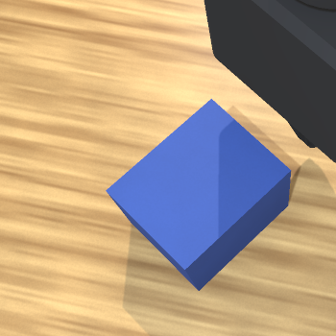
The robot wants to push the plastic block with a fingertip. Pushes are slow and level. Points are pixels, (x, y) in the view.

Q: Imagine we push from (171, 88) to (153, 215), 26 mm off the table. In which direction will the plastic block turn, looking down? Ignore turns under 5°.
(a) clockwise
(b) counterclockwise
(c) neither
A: b
